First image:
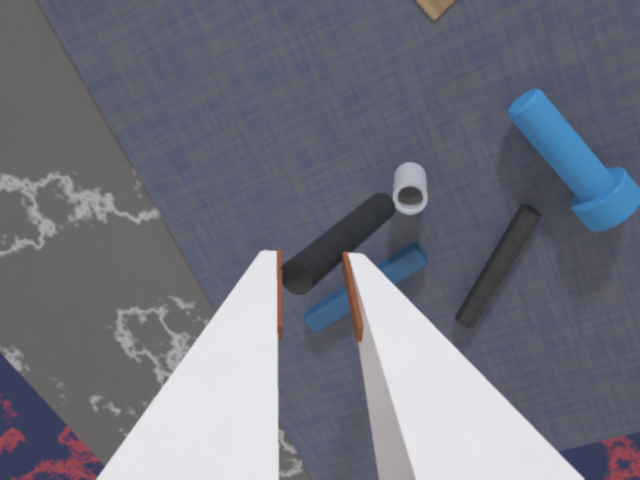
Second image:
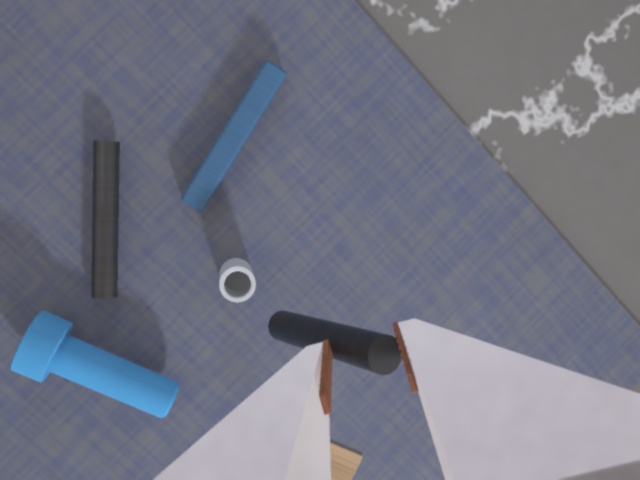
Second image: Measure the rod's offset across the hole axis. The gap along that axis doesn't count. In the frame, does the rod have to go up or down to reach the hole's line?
It has to go up in the frame.
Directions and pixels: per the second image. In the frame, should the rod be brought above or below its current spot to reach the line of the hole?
Above
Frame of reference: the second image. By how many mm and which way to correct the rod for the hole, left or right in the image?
13.1 mm left
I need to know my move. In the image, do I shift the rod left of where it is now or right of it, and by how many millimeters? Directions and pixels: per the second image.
Left of it, 13.1 mm
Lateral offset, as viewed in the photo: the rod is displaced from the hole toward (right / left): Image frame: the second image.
Right
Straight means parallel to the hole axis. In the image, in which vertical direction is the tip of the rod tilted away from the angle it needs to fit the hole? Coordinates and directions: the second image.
Down
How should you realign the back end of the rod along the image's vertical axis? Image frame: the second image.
Tilt it down
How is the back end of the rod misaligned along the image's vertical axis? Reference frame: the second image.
Tilted up
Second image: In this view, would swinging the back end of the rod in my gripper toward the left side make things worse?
No
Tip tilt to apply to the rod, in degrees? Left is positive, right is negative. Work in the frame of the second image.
-19°
